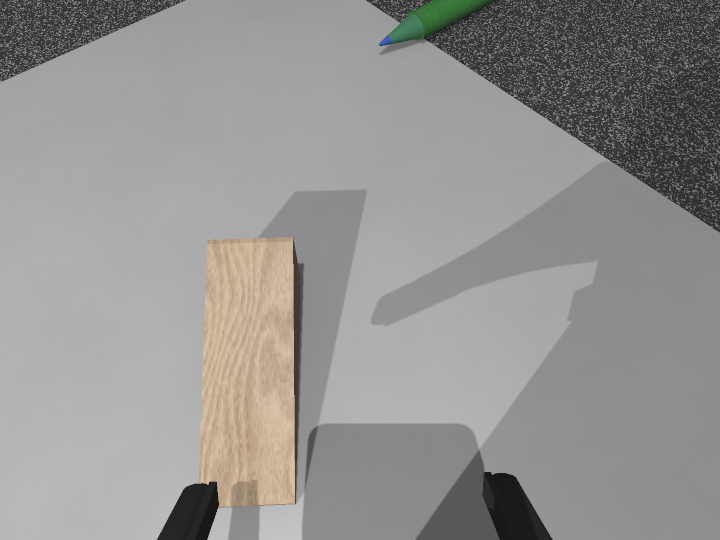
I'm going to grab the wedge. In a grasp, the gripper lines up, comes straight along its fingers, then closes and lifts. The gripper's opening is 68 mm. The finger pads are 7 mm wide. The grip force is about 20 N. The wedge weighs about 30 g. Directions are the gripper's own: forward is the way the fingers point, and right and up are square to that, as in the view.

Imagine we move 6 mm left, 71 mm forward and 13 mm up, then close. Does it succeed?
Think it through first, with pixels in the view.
Open fingertips: [244, 339] and [419, 335]
Their height above the table: 10 mm
Way in: a finger hits the wedge at [234, 360].
Answer: No
